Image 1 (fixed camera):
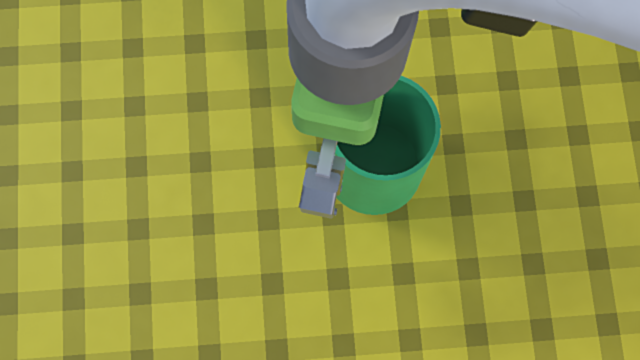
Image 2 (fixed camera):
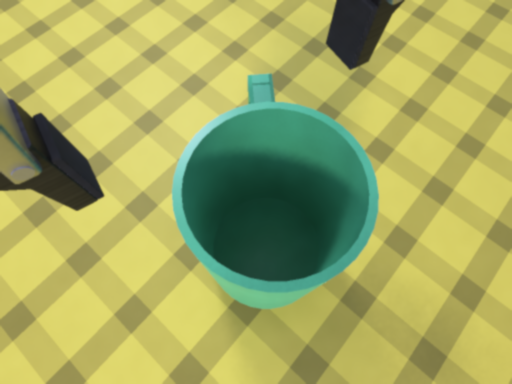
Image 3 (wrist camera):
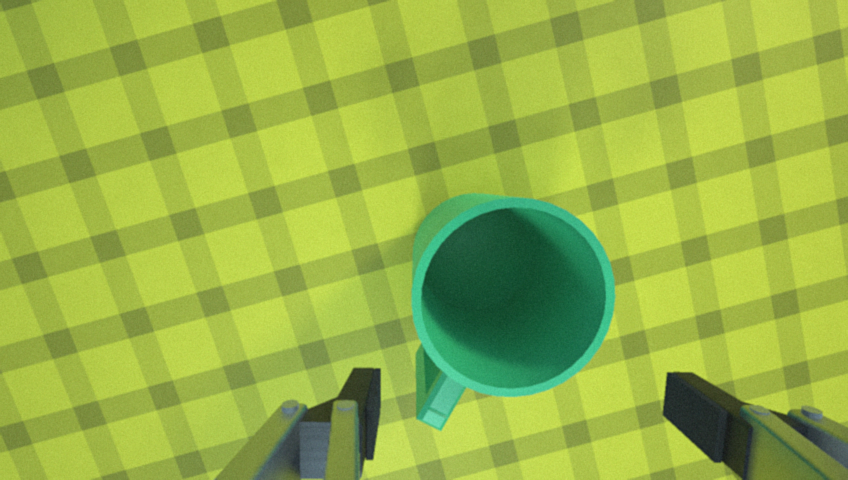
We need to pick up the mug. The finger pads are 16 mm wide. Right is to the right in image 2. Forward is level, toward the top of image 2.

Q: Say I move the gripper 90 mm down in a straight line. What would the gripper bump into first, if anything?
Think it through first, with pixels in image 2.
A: Path of the gripper's tip: (227, 112) to (238, 200)
Height above the table: 116 mm to 25 mm
After 81 mm, the body of the gripper hits the mug at (178, 165).
Answer: The mug
